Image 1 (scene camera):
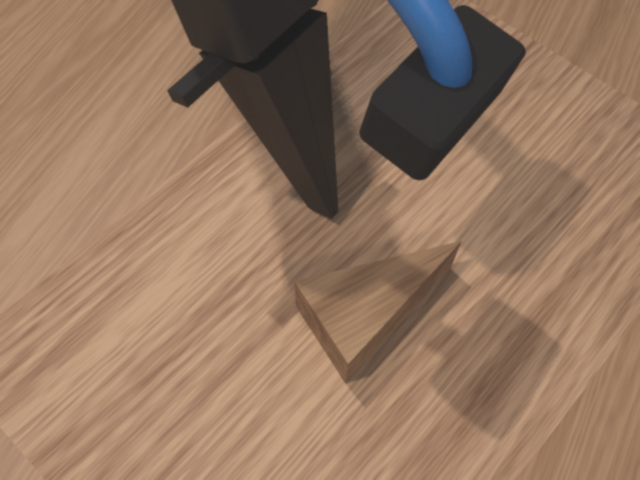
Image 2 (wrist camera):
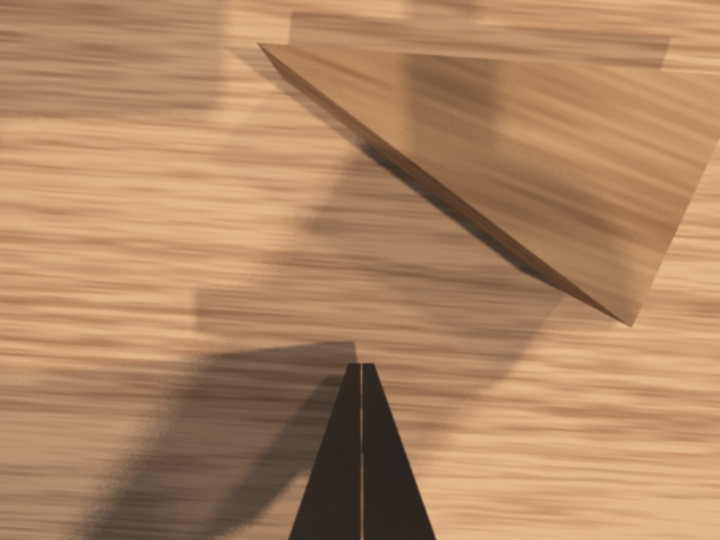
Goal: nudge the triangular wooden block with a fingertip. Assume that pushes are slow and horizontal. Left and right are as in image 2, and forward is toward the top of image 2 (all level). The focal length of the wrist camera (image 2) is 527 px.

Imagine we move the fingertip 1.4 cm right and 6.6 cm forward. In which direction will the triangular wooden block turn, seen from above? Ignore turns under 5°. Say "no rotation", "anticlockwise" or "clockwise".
clockwise
